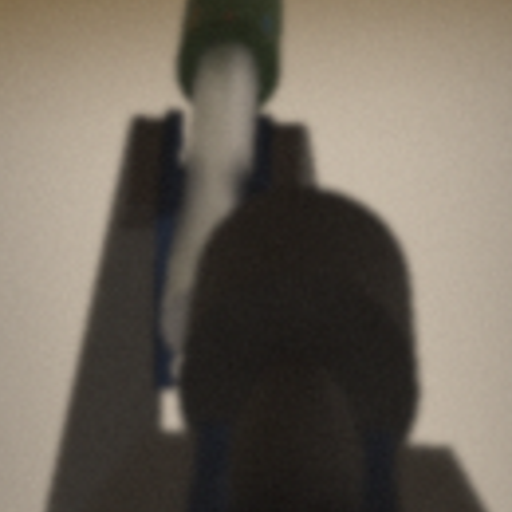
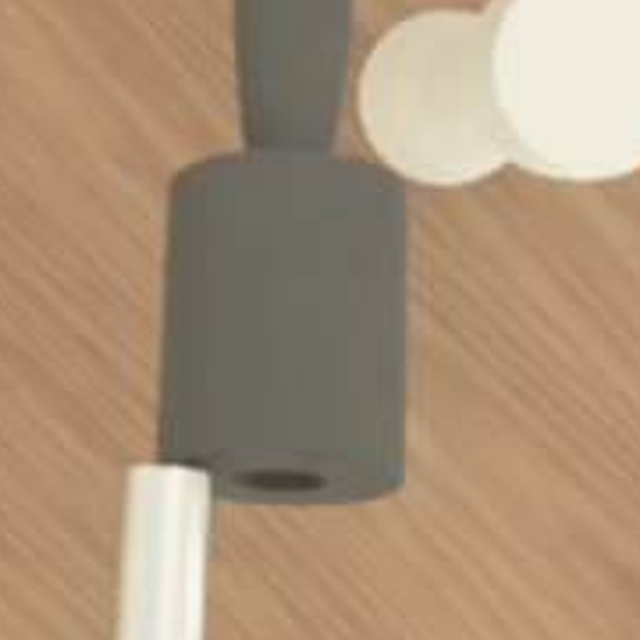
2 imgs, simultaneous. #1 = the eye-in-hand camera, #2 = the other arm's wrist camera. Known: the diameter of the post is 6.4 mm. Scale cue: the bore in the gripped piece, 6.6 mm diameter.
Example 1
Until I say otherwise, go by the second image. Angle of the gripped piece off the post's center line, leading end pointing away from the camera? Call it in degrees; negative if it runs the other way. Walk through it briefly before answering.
Leading end at (279, 481)
30 mm back along its center line: (290, 74)
If it were straight, that would be at (298, 68)
The difference has a component of 6.2 px further from the camera
At about 4.81 px/mm, that's 6.2 / 4.81 = 1.3 mm
Its back end leans asin(1.3 / 30) = 2° that way, so its leading end points nearer to the camera
Answer: -2

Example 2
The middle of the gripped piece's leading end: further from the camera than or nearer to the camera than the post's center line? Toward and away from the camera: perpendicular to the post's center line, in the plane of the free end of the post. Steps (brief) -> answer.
The second image: leading end at (279, 481), post at (166, 475)
The first image: leading end at (302, 288), post at (202, 324)
Let g be the gap along the axis, d the offset away from the second image's camera, and s the offset to the right in the second image
s ≈ 7.6 mm
In the second image it looks 0.1 mm out along the axis: 0.99 g - 0.17 d = 0.1
In the first image it looks -3.5 mm out along the axis: 0.39 g - 0.92 d - 0.03 s = -3.5
Solving: g = 0.8 mm, d = 3.9 mm
Answer: further

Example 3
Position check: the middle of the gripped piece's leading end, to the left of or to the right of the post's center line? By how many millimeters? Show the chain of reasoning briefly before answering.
Leading end at (279, 481), post at (166, 475)
Gap along the axis ≈ 0.8 mm
Pushed straight on, it lands at (278, 491)
Its miss has a component of 113.1 px to the right
Scale that way ≈ 14.83 px/mm
Offset = 113.1 / 14.83 = 7.6 mm
Answer: 7.6 mm right
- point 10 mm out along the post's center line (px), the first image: (196, 376)
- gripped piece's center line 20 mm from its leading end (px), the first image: (298, 385)
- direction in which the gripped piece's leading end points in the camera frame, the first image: [0.05, -0.17, 0.98]
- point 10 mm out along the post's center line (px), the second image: (174, 330)
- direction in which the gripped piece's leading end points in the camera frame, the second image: [-0.06, 0.95, -0.29]
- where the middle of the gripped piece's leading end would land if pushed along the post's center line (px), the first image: (302, 285)
